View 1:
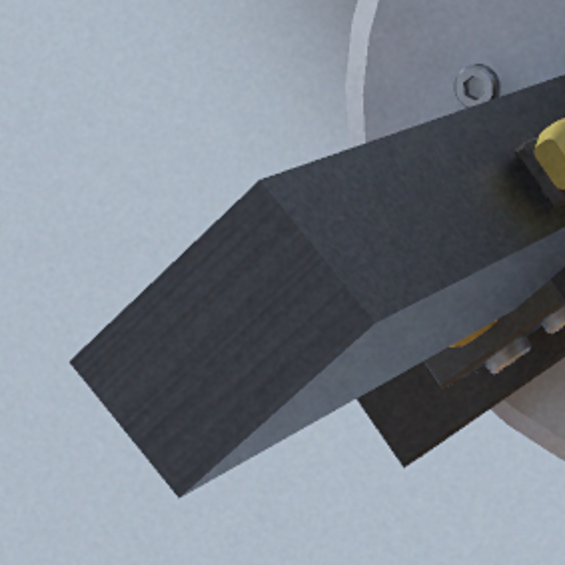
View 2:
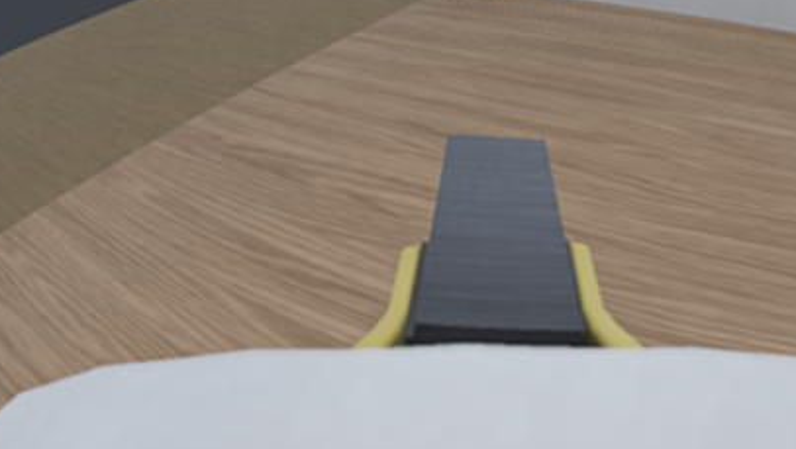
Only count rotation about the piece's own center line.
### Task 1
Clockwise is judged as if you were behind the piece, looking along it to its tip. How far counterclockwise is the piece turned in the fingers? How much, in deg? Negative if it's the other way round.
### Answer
-5
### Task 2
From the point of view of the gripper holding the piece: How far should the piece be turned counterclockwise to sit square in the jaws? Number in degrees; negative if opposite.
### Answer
5
